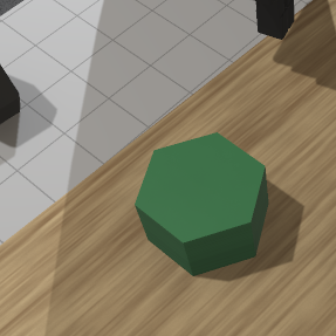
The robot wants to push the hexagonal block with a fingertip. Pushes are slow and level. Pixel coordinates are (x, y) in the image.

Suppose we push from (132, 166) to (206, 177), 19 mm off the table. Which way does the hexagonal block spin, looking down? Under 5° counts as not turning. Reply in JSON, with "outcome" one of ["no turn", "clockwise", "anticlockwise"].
{"outcome": "clockwise"}
